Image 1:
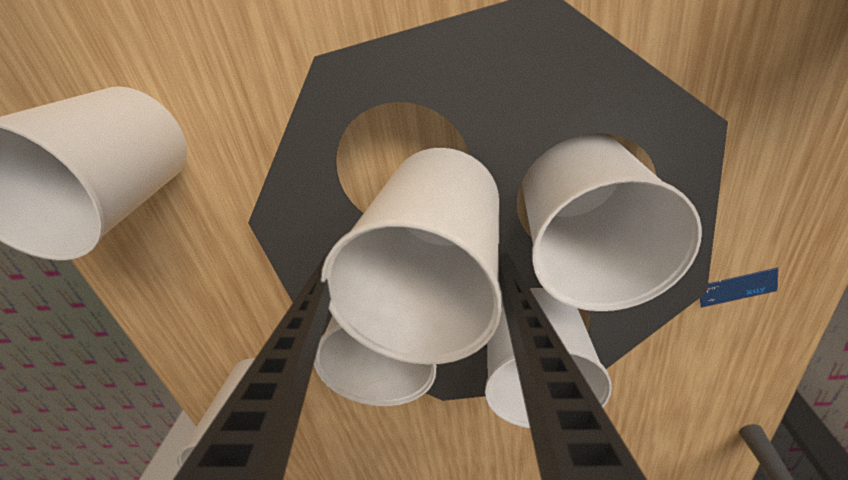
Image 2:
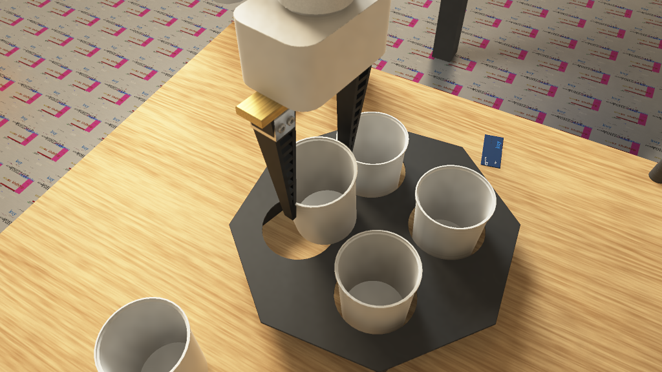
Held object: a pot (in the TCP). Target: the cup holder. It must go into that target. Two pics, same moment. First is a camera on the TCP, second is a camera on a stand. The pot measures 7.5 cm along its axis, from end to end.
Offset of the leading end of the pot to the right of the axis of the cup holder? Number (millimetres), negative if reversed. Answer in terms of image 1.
21.6
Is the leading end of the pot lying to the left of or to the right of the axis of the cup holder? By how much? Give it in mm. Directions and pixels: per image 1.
right, 21.6 mm
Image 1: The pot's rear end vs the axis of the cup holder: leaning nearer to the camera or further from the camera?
further
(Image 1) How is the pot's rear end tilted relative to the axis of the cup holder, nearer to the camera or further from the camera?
further
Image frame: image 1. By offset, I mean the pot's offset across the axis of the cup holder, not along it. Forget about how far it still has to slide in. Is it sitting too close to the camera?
No
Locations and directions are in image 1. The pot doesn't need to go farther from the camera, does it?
No, it doesn't.
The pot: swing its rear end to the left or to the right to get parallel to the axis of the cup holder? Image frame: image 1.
right
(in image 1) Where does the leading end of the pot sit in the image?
(443, 200)
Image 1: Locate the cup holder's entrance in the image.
(402, 171)
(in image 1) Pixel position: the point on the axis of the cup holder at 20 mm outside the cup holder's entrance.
(397, 189)
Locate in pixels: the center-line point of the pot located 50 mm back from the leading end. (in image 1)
(422, 260)
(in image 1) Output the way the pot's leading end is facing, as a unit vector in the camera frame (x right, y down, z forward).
[0.20, -0.54, 0.82]
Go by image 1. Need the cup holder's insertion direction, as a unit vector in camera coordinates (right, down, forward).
[0.07, -0.54, 0.84]
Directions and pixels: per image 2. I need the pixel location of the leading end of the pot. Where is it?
(325, 216)
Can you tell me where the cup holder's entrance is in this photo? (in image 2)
(299, 226)
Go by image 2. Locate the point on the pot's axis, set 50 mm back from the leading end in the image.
(319, 187)
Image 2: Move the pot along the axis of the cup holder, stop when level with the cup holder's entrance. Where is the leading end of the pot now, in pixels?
(325, 218)
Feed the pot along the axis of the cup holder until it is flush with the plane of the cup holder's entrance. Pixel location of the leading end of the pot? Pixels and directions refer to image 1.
(443, 197)
